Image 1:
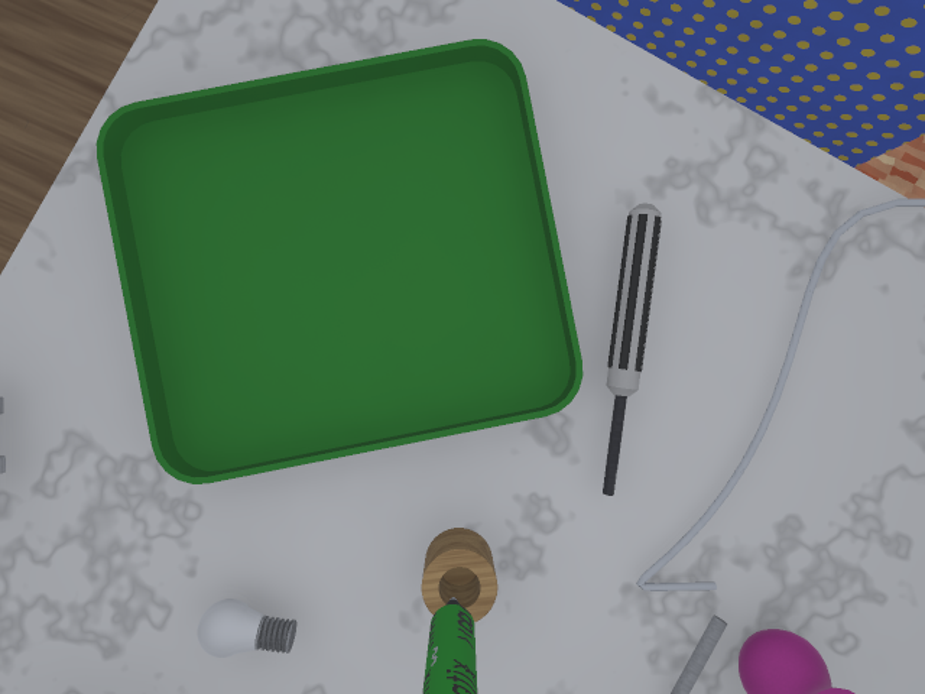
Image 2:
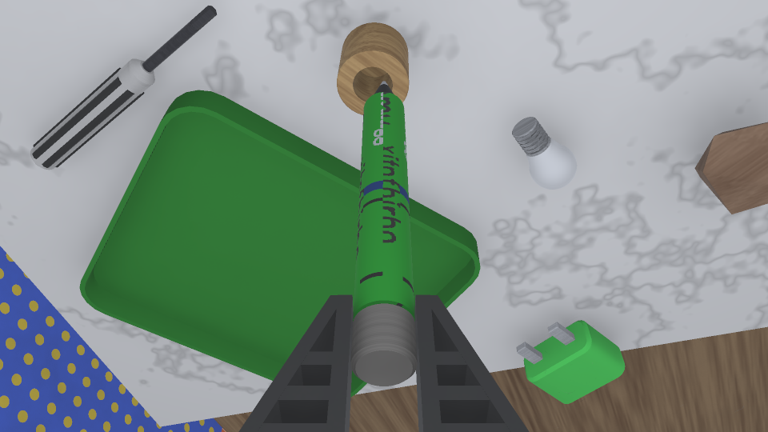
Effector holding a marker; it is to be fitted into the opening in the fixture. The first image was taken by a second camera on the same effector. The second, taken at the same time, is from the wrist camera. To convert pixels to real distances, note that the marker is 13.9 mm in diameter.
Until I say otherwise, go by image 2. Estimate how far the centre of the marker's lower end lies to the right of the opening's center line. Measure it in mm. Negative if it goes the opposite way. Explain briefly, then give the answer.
Leading end at [384, 82], opening at [372, 85]
Gap along the axis ≈ 0.2 mm
Pushed straight in, it lands at [384, 82]
Its miss has a component of 11.0 px to the right
Scale that way ≈ 2.72 px/mm
Offset = 11.0 / 2.72 = 4.0 mm
So: 4.0
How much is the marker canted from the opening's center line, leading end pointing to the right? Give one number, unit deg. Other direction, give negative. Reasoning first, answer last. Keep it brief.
Leading end at [384, 82]
50 mm back along its center line: [384, 158]
If it were straight, that would be at [380, 157]
The difference has a component of 3.3 px to the right
At about 3.27 px/mm, that's 3.3 / 3.27 = 1.0 mm
Its rear end leans asin(1.0 / 50) = 1° that way, so its leading end points to the left
So: -1
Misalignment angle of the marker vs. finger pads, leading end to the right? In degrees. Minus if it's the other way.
0
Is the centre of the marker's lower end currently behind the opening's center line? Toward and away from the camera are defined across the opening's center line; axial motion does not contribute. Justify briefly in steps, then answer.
Image 2: leading end at [384, 82], opening at [372, 85]
Image 1: leading end at [453, 598], opening at [459, 588]
Let g be the gap along the axis, d the offset away from image 2's camera, and s the offset to the right in image 2
s ≈ 4.1 mm
In image 2 it looks -1.3 mm out along the axis: 0.45 g + 0.89 d - 0.02 s = -1.3
In image 1 it looks 3.5 mm out along the axis: 0.36 g - 0.72 d + 0.59 s = 3.5
Solving: g = 0.1 mm, d = -1.4 mm
So: No
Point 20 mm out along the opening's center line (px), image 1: [460, 612]
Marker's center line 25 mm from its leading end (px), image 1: [452, 633]
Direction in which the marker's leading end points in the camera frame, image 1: [0.00, 0.00, 1.00]
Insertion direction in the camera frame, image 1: [-0.02, 0.01, 1.00]
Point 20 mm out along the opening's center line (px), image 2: [370, 112]
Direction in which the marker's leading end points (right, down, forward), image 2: [0.00, -0.62, 0.78]
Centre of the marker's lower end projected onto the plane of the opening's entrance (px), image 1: [453, 598]
